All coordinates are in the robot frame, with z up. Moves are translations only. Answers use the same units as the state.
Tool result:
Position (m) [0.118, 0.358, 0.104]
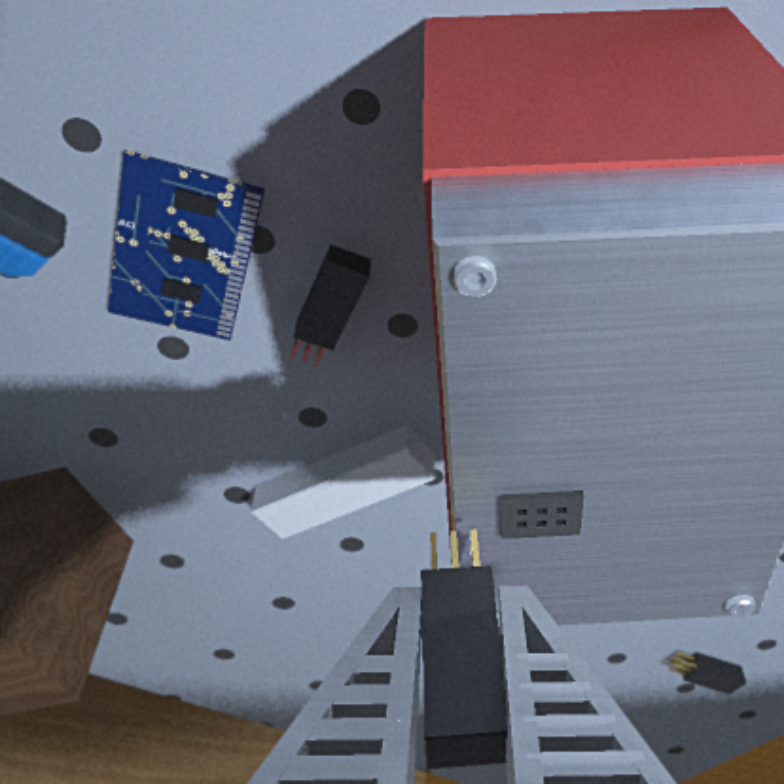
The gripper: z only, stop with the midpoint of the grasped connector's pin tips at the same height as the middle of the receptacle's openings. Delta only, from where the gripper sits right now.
[0.000, 0.000, -0.003]
